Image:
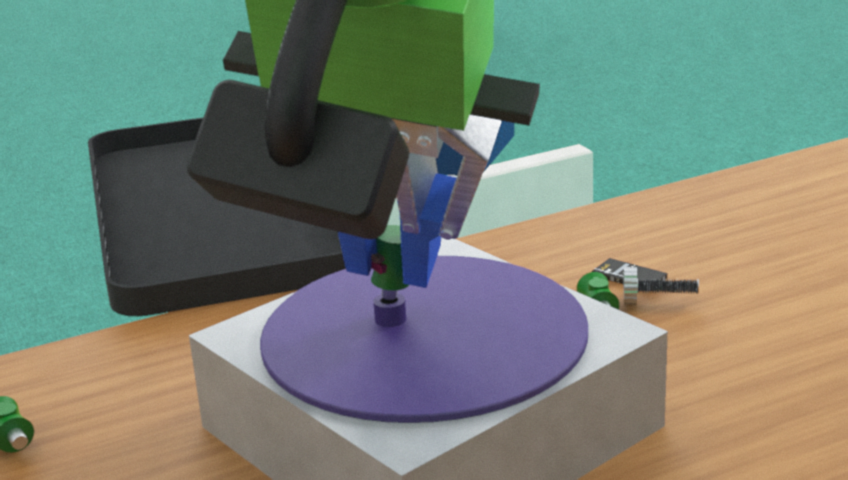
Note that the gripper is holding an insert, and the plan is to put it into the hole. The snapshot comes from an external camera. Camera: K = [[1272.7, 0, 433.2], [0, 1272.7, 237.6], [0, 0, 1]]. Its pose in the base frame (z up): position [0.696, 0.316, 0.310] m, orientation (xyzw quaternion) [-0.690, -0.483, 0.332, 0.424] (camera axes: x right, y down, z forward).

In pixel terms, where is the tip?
[389, 296]
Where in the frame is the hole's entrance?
[389, 300]
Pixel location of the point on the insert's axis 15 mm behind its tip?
[392, 264]
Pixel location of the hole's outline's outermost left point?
[380, 300]
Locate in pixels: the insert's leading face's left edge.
[381, 295]
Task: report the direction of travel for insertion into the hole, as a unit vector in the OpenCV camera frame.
[0.05, 0.91, 0.42]
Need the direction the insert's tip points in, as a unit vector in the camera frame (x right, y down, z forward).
[-0.10, 0.89, 0.45]
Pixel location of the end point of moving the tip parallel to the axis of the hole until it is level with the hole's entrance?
[389, 299]
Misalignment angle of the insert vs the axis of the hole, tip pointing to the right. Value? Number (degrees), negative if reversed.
-8.2
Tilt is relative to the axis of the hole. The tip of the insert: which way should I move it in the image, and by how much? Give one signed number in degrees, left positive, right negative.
-8.2°
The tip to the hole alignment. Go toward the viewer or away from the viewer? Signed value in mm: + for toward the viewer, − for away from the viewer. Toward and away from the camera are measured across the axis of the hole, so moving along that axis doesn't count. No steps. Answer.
0
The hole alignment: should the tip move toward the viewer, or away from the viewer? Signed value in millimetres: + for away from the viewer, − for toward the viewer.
0
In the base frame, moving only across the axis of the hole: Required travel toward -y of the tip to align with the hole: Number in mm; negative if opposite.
0
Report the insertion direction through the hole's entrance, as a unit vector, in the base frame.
[0.00, 0.00, -1.00]
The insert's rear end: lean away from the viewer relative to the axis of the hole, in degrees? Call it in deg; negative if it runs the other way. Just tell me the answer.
-2.4
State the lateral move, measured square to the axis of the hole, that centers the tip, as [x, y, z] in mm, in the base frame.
[0.2, -0.2, 0.0]
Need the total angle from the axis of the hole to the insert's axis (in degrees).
8.5
